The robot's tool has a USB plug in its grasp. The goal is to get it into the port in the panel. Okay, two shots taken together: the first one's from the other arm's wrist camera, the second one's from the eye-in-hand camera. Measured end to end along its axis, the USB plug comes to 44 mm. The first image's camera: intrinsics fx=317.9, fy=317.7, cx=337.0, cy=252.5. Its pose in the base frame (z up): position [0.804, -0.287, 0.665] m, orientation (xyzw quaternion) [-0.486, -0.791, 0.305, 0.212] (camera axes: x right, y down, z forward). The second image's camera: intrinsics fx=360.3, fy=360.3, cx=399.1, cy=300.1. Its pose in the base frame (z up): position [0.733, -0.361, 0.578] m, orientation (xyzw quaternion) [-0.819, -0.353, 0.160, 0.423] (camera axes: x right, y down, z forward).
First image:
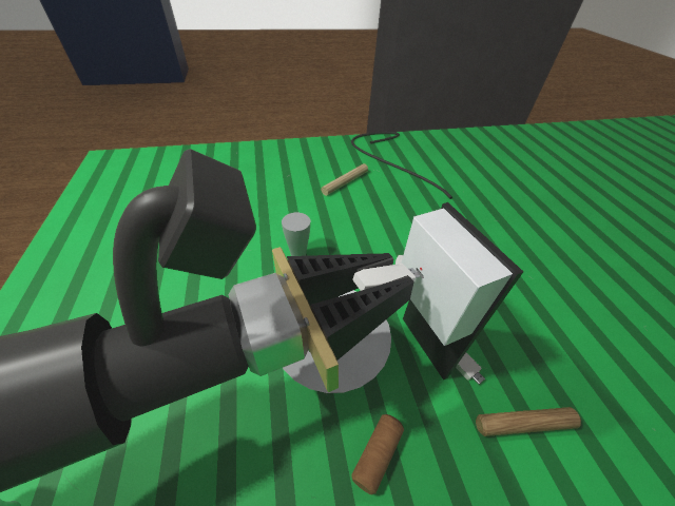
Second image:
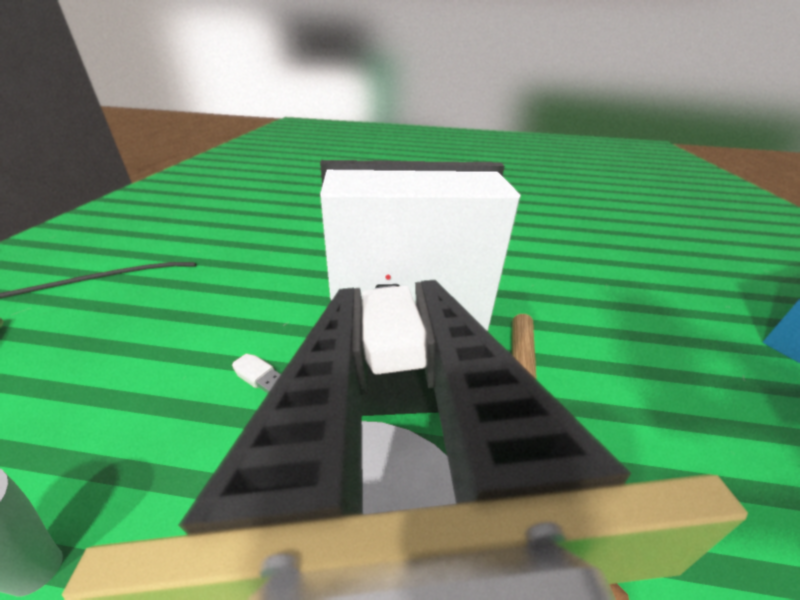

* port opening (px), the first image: (419, 273)
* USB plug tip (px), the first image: (415, 272)
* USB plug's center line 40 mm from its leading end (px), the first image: (364, 281)
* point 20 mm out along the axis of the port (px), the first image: (393, 282)
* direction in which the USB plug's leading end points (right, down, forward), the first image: [0.87, -0.10, 0.49]
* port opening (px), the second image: (387, 287)
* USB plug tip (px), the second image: (384, 290)
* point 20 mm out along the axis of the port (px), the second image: (391, 325)
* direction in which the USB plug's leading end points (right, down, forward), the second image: [-0.11, -0.37, 0.92]
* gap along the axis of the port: 2.6 mm
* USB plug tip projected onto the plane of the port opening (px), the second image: (384, 286)
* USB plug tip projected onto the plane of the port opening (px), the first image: (419, 271)

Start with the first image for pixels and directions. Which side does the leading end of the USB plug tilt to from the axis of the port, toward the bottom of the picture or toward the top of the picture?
down

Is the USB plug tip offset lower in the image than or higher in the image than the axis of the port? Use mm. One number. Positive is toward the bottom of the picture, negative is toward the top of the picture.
-1.3

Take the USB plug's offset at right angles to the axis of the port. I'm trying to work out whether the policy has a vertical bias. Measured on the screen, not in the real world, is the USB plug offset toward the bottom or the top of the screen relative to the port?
Top

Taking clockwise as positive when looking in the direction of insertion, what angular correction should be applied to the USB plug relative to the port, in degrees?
6°

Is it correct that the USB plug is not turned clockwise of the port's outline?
Yes

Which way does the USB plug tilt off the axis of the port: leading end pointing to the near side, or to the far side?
far side

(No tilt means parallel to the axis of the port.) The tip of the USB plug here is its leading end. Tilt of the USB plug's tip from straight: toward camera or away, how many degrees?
Away, 13°

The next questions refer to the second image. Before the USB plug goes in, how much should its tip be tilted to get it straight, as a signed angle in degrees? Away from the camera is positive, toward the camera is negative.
-14°
